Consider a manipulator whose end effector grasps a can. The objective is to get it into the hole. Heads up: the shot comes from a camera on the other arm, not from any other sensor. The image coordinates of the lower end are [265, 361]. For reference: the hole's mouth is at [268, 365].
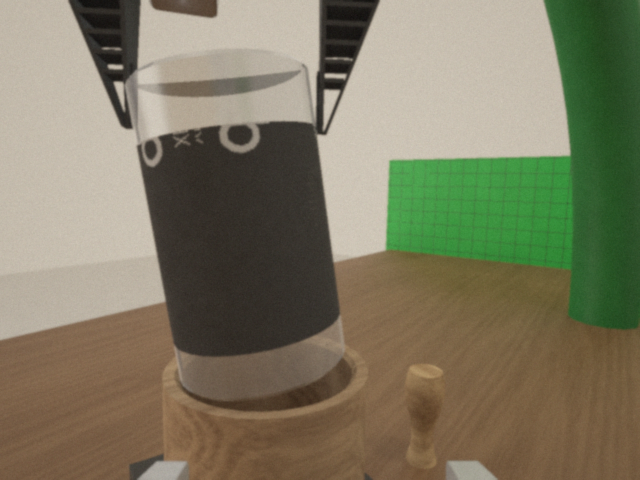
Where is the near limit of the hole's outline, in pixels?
[268, 408]
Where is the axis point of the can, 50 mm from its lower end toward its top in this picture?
[245, 236]
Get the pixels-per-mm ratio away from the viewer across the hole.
1.0
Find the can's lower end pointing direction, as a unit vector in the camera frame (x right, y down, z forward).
[0.13, 0.98, 0.13]
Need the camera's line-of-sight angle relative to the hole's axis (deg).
66 deg
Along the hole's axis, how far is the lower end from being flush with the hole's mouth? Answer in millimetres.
4.7 mm
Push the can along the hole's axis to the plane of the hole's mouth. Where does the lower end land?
[265, 372]
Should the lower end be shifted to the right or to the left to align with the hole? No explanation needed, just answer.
Right
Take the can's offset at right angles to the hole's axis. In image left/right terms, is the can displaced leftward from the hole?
Yes
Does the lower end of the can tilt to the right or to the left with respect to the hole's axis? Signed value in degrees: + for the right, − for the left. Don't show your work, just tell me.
9
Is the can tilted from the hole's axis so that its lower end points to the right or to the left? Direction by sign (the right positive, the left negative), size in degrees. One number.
9
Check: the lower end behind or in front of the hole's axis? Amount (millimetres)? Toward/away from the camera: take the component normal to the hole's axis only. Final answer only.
In front, 7.1 mm
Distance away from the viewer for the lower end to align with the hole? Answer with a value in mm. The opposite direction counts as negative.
7.1
